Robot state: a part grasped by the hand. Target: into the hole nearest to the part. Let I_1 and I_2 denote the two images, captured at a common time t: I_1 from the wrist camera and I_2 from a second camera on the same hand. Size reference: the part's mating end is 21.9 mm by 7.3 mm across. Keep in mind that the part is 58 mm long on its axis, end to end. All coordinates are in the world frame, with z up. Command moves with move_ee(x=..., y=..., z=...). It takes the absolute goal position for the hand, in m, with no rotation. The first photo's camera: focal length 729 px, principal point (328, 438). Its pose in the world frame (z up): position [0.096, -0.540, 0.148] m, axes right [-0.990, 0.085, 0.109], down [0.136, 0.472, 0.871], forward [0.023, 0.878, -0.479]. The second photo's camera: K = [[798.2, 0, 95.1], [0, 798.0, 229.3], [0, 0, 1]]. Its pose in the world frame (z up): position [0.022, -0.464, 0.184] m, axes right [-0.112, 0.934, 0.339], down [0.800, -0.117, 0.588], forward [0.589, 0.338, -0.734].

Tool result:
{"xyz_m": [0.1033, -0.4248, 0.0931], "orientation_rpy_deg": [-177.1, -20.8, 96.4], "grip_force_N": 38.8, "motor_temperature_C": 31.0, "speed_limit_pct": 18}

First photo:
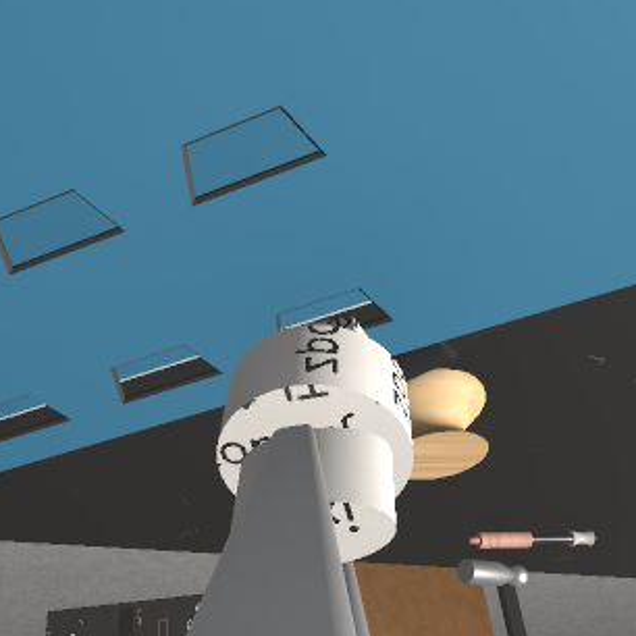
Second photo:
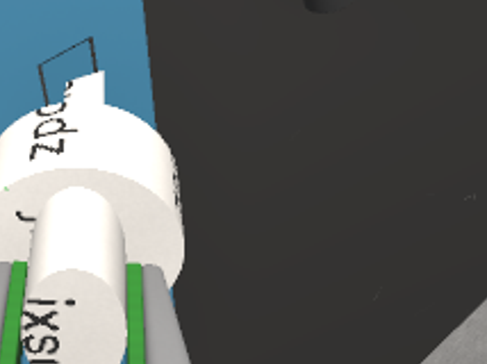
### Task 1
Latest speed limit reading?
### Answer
18%
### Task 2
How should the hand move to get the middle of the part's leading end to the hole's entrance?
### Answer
move_ee(x=0.1016, y=-0.4265, z=0.0905)
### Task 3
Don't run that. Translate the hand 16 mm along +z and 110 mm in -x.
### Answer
move_ee(x=-0.0067, y=-0.4248, z=0.1091)
